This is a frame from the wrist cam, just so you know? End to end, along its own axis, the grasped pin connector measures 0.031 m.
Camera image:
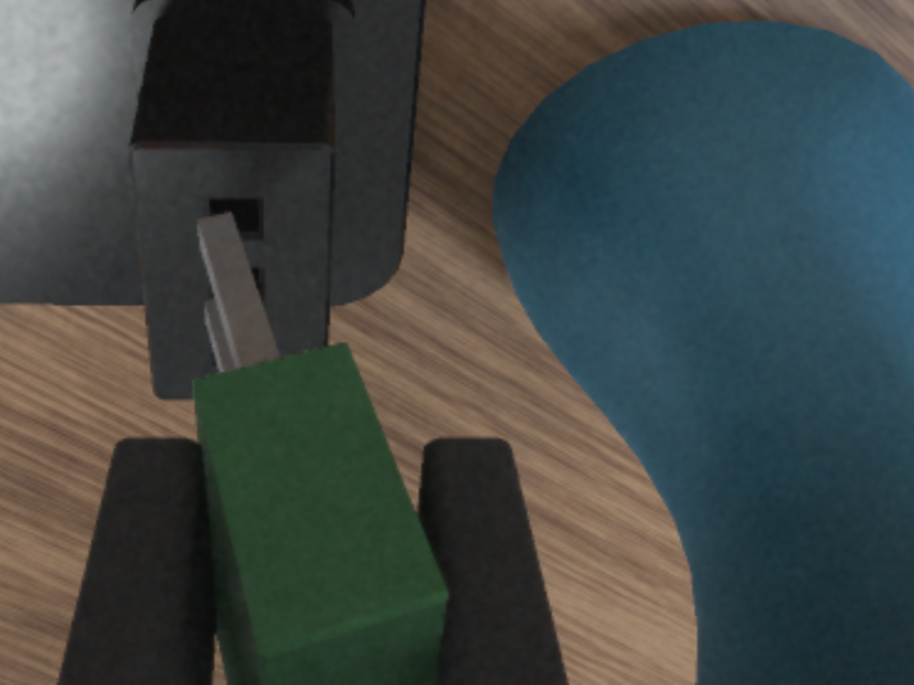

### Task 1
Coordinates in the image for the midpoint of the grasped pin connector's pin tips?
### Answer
[221, 308]
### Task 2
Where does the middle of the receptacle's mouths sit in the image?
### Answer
[236, 287]
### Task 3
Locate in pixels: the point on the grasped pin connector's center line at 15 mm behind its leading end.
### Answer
[274, 489]
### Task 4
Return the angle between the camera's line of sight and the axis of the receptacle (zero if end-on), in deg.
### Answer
50
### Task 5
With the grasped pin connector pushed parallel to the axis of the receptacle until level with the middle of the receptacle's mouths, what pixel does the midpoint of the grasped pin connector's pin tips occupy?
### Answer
[228, 224]
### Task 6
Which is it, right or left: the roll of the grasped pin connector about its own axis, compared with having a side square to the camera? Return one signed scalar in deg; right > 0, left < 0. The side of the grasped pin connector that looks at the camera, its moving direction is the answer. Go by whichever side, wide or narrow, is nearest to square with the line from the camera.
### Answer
8
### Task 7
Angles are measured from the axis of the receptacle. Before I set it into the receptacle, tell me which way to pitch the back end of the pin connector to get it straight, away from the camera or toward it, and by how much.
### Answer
Away from the camera by 5°
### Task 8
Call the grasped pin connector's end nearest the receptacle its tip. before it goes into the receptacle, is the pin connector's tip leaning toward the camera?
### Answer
no
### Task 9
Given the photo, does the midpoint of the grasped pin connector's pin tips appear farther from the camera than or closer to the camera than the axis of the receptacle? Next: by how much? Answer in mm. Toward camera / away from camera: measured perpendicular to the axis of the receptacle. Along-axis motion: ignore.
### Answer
7.4 mm closer
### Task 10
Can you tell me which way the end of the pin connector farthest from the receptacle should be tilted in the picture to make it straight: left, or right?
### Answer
Left
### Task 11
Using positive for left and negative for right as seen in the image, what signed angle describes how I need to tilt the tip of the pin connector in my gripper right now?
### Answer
-16°
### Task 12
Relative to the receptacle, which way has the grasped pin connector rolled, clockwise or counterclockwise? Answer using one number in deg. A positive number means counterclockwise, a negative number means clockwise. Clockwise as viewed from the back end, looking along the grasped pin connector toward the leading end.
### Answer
1
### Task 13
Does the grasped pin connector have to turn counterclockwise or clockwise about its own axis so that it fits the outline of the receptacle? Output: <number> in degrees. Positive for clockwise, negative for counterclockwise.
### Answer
1
